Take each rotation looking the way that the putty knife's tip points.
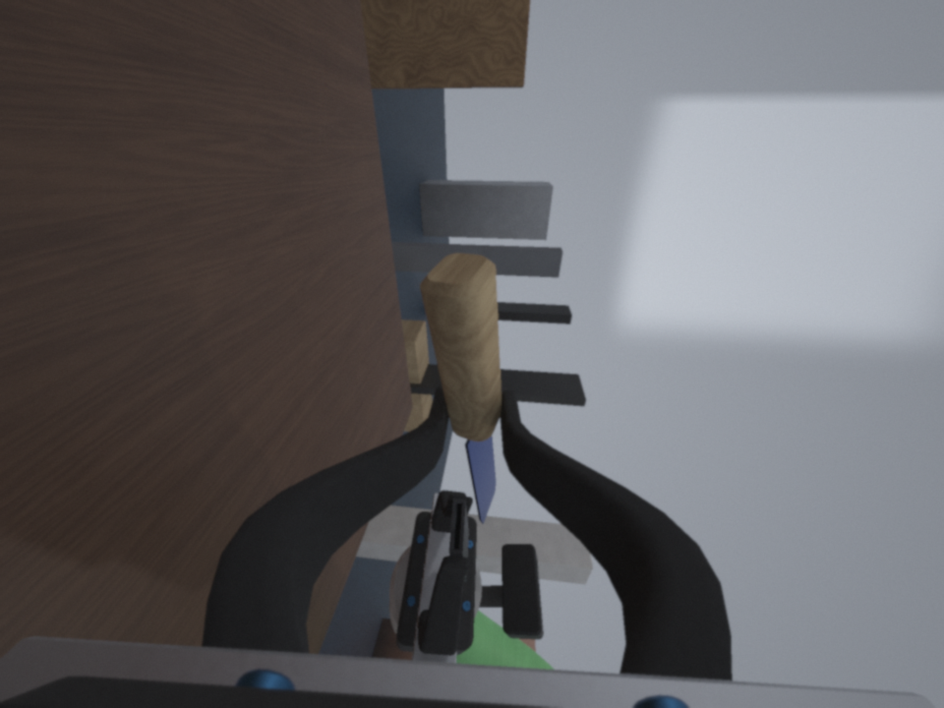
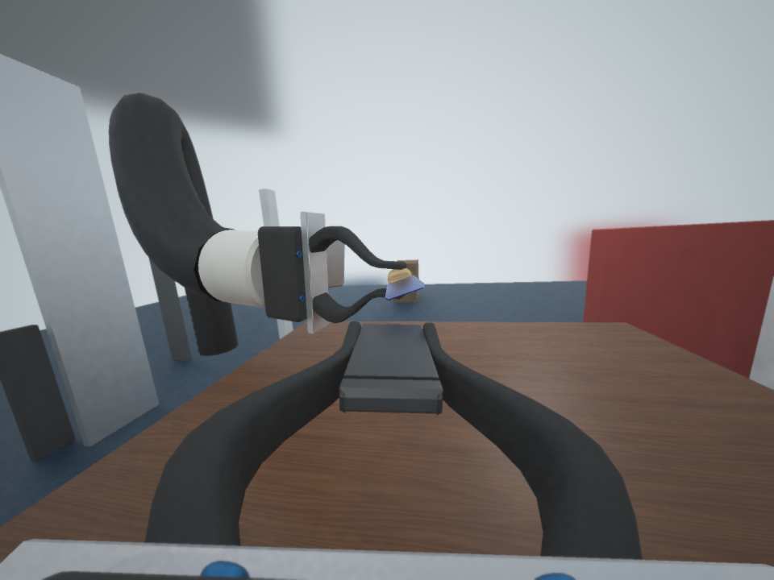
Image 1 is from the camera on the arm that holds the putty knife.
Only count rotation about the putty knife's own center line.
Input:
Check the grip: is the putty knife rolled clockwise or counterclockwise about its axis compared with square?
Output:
Clockwise
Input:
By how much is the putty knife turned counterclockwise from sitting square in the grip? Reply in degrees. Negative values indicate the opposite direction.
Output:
-20.4
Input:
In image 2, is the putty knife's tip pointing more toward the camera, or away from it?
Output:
Toward
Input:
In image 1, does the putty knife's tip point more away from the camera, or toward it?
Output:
Away
